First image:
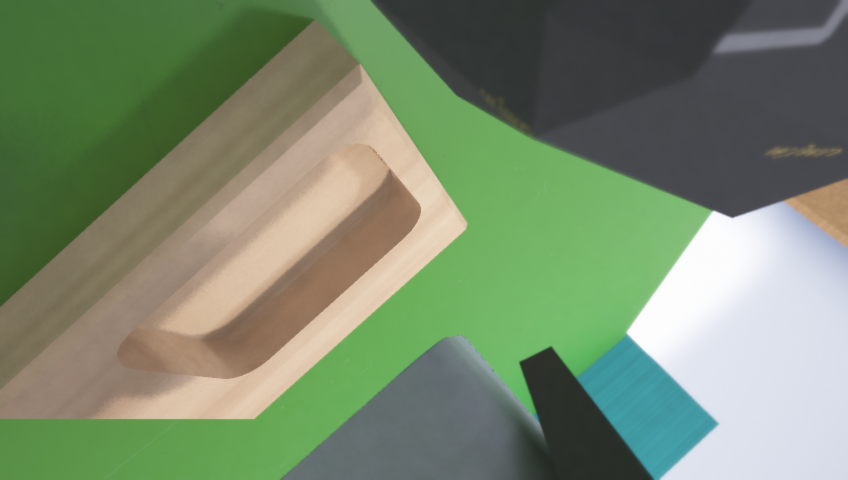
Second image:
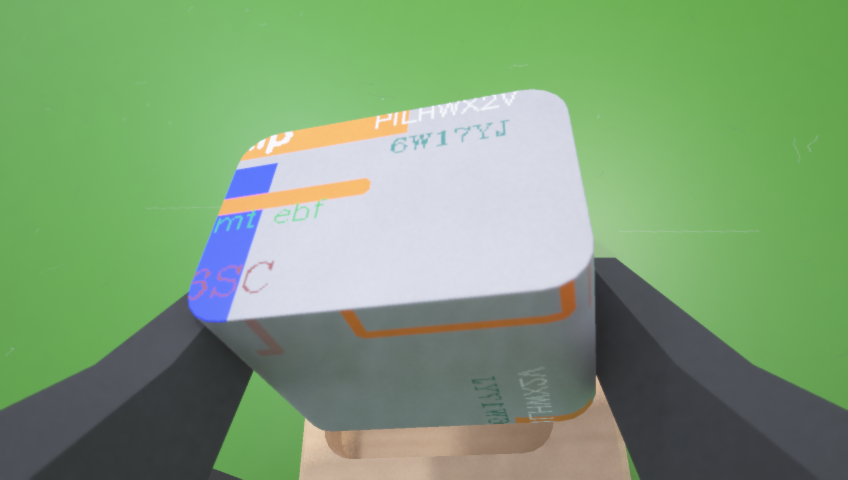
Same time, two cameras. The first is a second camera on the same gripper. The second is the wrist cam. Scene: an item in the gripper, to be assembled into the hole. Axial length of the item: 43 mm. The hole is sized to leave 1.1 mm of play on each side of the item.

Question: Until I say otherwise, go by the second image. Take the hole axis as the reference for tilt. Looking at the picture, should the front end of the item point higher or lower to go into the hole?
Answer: higher

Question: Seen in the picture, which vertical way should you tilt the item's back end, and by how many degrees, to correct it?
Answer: Down, 12°

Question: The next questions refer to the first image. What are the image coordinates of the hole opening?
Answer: (290, 277)

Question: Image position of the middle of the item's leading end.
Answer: (335, 442)

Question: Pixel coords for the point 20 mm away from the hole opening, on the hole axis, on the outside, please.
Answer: (341, 350)

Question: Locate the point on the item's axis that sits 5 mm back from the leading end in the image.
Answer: (351, 464)

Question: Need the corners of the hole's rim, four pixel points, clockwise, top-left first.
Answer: (95, 365), (356, 128), (429, 215), (244, 381)

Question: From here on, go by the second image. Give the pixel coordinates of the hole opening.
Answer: (432, 370)

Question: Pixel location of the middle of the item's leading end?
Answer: (443, 331)

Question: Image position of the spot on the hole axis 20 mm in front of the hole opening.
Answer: (413, 350)

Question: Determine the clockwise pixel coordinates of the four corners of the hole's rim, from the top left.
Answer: (334, 306), (538, 285), (557, 452), (321, 460)

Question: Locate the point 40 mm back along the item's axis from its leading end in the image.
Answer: (389, 208)

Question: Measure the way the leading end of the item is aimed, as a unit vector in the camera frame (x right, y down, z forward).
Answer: [0.25, 0.63, 0.74]

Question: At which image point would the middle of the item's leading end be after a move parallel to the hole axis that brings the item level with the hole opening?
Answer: (471, 369)

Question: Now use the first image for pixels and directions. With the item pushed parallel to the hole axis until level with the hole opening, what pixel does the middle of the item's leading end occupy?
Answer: (252, 310)

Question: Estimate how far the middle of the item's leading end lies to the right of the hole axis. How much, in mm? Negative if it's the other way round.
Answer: -10.2

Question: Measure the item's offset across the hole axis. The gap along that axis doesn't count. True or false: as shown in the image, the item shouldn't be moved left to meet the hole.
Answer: True

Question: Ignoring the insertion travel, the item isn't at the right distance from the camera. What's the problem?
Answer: It's too far from the camera.

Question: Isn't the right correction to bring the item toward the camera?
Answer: Yes
